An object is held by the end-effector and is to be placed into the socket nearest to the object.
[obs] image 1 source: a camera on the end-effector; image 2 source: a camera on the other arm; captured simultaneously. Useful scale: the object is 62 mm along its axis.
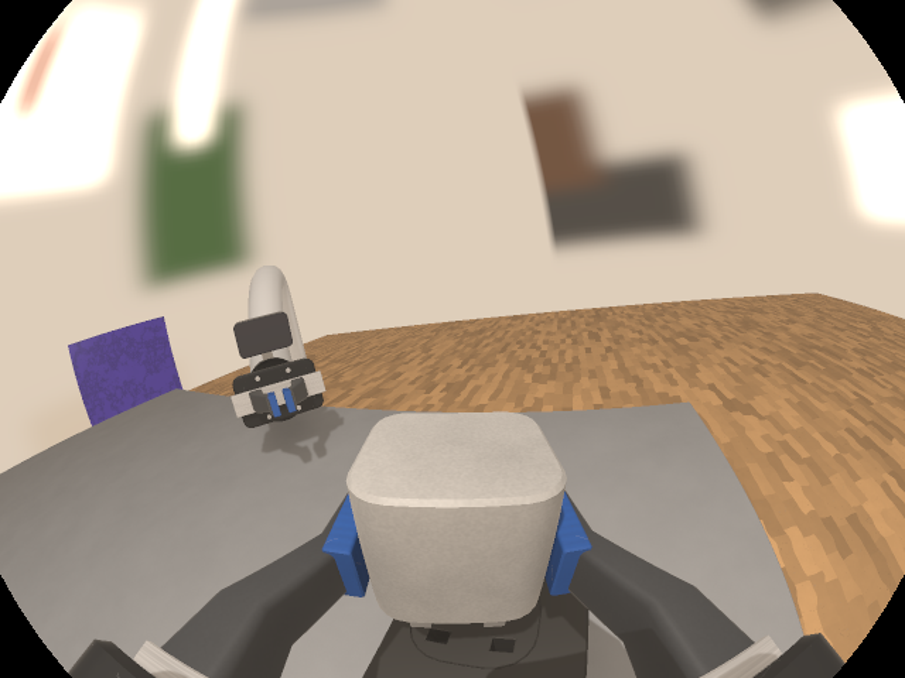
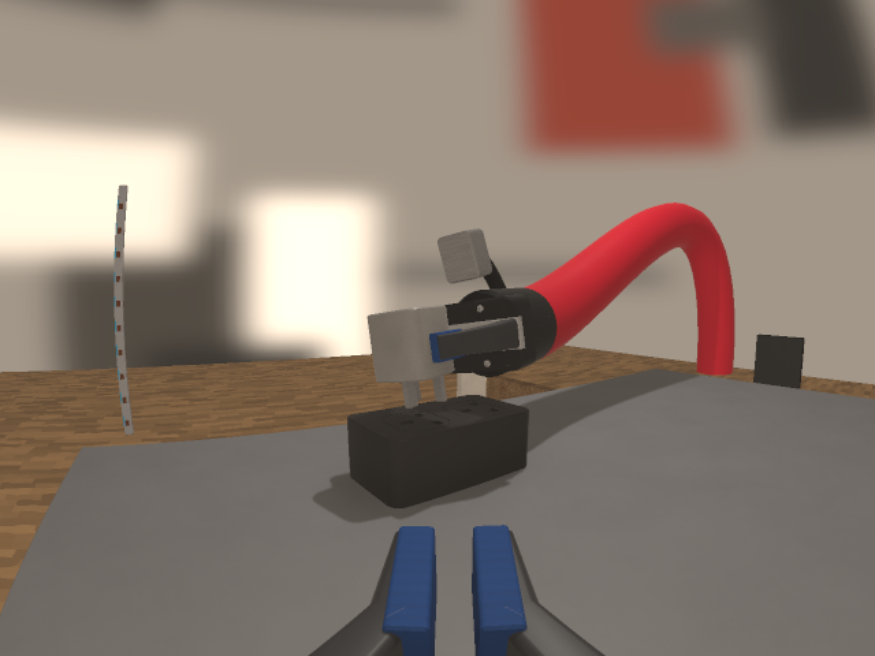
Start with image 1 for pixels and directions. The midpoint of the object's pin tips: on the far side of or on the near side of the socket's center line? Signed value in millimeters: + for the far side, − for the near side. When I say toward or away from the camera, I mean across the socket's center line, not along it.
2.7
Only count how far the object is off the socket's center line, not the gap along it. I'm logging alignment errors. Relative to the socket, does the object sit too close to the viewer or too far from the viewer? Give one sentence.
It sits too far from the viewer.
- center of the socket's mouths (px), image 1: [476, 619]
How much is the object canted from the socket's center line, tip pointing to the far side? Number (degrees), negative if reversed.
0
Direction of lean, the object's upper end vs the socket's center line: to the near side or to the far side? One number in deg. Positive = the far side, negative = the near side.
0
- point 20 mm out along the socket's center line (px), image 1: [468, 592]
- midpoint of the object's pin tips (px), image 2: [419, 404]
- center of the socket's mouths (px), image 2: [416, 420]
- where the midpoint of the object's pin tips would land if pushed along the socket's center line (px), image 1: [462, 616]
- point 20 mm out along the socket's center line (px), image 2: [415, 391]
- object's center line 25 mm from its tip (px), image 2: [414, 366]
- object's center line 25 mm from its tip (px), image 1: [457, 555]
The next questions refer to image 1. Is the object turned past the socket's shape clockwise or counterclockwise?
counterclockwise
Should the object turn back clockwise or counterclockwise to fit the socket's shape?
clockwise
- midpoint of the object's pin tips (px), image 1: [457, 600]
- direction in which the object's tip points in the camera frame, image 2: [0.14, 0.99, 0.00]
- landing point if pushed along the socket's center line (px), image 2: [419, 422]
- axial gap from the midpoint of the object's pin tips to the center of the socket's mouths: 12.4 mm
